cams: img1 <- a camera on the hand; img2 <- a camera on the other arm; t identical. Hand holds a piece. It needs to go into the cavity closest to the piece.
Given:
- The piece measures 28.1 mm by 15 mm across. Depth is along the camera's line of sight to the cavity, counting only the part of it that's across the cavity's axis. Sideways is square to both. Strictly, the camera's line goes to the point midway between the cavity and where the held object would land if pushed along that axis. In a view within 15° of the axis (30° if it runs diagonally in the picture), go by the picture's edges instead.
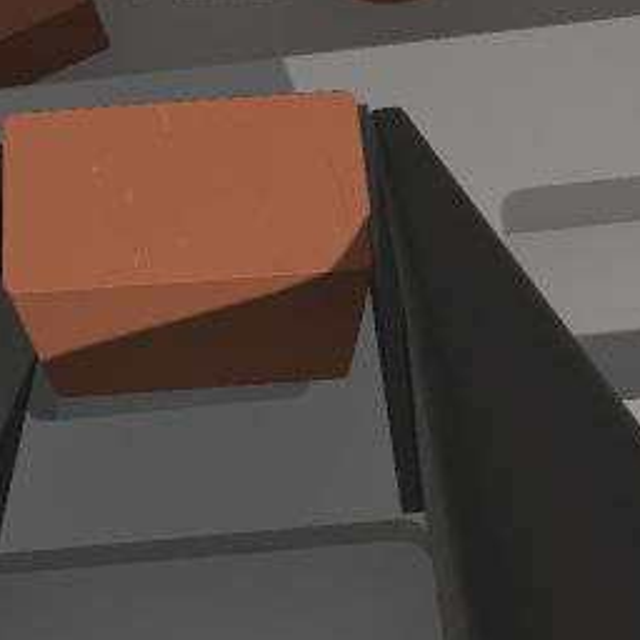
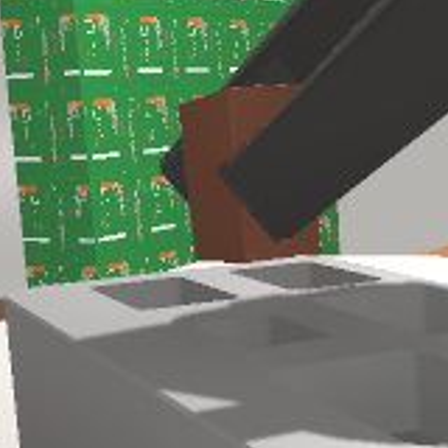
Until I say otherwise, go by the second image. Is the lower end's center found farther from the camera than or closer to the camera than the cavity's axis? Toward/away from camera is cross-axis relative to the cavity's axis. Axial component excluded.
farther

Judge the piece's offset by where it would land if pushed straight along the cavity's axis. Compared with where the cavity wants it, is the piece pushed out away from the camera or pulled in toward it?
Pushed out

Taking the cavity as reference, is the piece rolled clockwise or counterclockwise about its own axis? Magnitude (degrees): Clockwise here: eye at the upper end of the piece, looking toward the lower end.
0°

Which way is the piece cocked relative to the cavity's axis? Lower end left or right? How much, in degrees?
right, 3°

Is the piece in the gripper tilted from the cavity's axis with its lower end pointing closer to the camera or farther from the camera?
closer
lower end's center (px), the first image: (197, 312)
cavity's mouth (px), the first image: (164, 331)
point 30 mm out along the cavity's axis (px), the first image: (112, 233)
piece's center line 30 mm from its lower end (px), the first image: (184, 190)
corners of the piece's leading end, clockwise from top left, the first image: (51, 249), (334, 229), (351, 378), (54, 399)
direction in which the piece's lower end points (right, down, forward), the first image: [0.04, 0.45, 0.89]
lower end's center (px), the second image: (256, 257)
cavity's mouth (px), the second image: (259, 330)
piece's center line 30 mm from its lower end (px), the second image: (238, 97)
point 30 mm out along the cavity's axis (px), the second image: (249, 168)
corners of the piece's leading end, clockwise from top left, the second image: (194, 261), (264, 253), (323, 253), (247, 263)
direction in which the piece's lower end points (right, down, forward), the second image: [0.10, 0.99, 0.12]
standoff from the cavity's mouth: 12.9 mm
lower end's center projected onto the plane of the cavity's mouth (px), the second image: (260, 324)
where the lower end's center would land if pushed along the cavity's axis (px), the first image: (213, 348)
